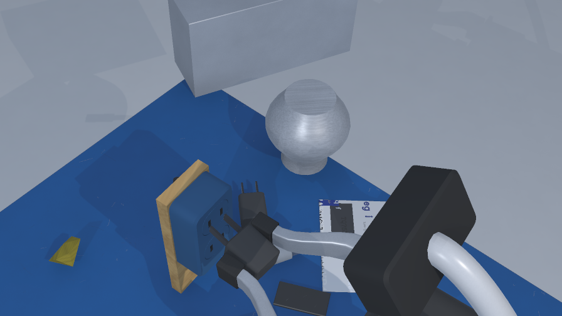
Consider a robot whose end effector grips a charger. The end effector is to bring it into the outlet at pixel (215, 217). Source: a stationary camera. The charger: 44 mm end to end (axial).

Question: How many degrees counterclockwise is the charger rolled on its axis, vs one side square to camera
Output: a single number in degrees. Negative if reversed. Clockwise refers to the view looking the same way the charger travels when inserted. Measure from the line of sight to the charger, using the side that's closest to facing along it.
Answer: -24
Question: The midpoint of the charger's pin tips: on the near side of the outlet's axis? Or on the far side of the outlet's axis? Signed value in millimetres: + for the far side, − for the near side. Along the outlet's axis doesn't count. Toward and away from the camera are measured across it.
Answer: -24
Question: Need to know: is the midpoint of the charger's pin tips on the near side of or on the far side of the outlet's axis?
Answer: Near side
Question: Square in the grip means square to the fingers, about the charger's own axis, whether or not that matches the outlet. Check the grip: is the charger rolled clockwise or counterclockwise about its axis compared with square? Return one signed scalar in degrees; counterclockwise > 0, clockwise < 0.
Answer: -5
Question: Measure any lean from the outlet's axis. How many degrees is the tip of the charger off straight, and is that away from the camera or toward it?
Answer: 6°, toward the camera
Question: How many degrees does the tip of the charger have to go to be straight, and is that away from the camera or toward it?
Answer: 6°, away from the camera
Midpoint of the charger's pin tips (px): (217, 222)
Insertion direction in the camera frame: [-0.82, -0.46, 0.35]
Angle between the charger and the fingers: 11 degrees
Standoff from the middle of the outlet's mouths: 12 mm
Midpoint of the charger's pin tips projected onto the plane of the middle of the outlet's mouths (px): (202, 212)
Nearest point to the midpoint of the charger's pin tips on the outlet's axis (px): (230, 226)
